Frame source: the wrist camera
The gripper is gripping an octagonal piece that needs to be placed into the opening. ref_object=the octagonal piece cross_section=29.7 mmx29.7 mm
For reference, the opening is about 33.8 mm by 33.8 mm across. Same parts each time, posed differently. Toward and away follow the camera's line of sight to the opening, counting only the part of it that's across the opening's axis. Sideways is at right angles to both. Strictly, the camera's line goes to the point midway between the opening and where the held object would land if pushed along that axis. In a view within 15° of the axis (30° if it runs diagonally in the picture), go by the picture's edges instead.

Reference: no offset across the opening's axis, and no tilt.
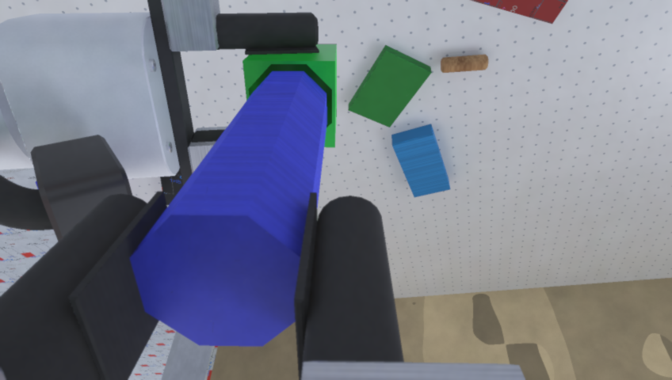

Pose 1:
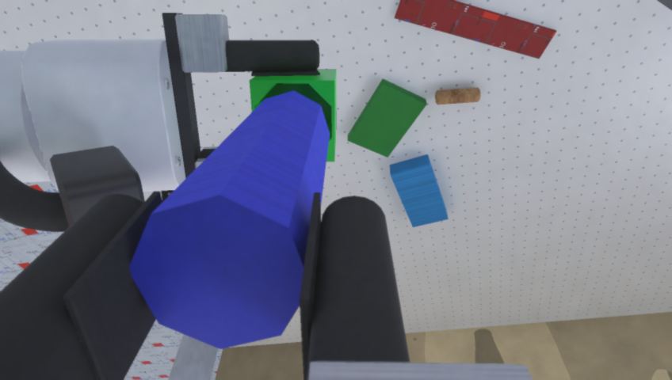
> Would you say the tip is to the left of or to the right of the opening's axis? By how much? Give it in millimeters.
right, 0.4 mm
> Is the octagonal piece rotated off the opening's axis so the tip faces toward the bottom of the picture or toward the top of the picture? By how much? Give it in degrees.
0°
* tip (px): (291, 129)
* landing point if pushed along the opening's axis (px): (294, 123)
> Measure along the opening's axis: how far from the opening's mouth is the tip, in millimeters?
Hard to tell from nearly end-on: probably 0 to 19 mm. A side view would settle it.
